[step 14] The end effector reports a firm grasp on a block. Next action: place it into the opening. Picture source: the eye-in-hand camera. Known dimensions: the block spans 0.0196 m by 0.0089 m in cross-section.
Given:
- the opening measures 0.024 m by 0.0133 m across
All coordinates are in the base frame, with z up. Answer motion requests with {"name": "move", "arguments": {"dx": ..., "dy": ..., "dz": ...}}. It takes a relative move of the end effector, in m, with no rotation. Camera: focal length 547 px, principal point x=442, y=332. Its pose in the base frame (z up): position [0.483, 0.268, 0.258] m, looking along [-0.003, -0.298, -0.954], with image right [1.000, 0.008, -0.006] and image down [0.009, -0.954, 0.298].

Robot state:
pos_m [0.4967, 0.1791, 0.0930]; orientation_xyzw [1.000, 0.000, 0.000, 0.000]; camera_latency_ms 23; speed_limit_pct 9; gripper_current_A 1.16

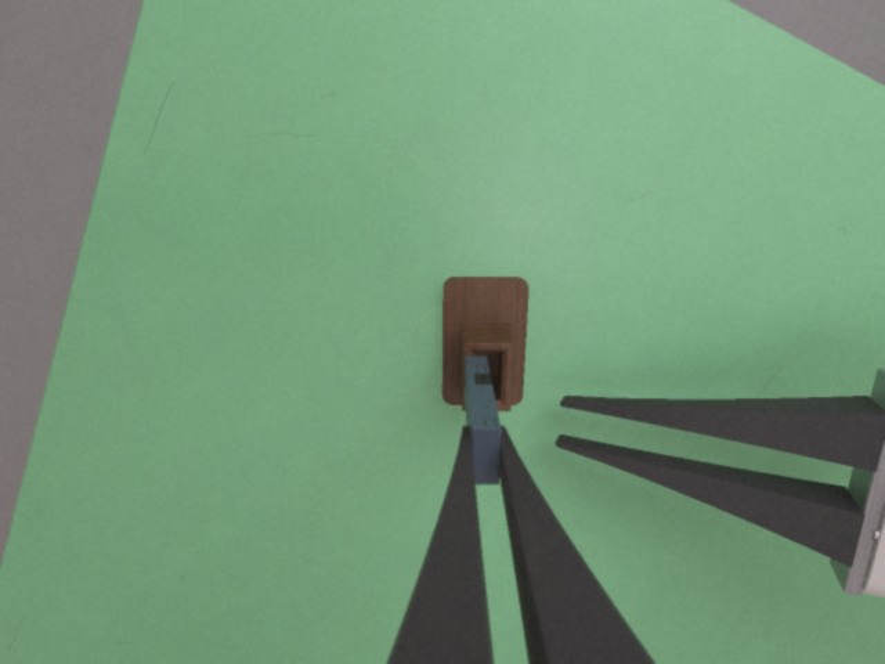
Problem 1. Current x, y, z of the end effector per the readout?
[0.4967, 0.1791, 0.0930]
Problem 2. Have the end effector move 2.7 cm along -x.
{"name": "move", "arguments": {"dx": -0.0270, "dy": 0.0000, "dz": 0.0000}}
